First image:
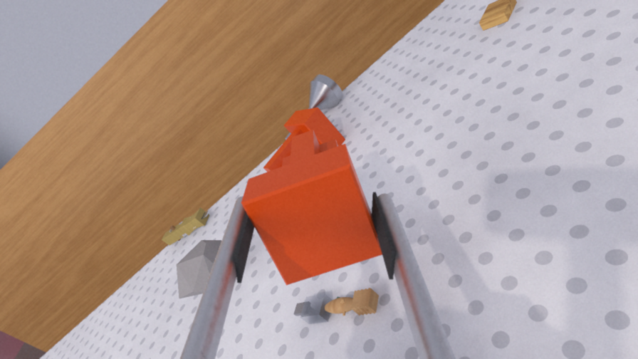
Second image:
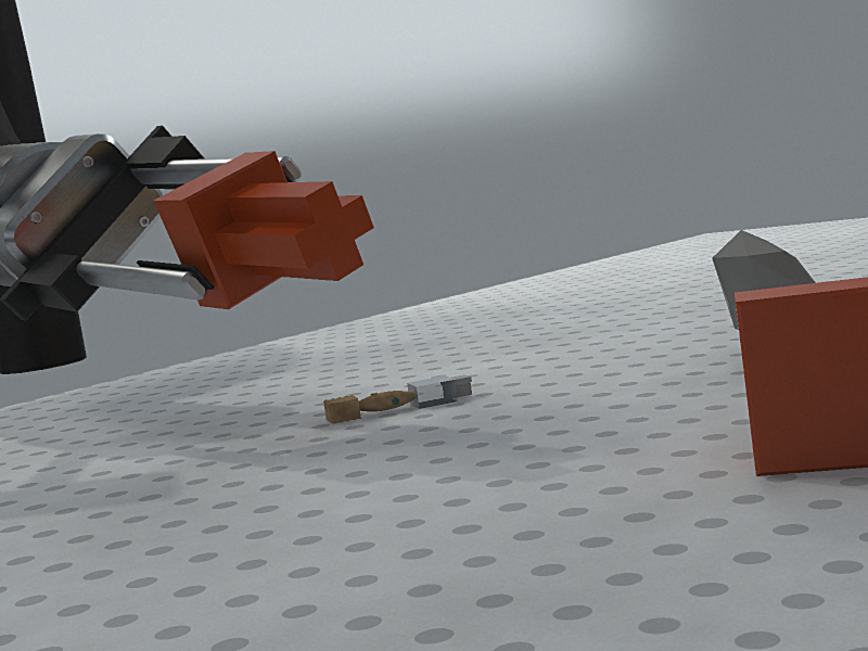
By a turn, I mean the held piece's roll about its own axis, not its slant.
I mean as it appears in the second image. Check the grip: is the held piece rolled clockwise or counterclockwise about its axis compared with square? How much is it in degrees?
Clockwise, 20.2°
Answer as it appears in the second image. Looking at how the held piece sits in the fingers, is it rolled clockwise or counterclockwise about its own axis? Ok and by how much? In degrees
Clockwise, 20.2°
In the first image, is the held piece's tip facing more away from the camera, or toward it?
Away
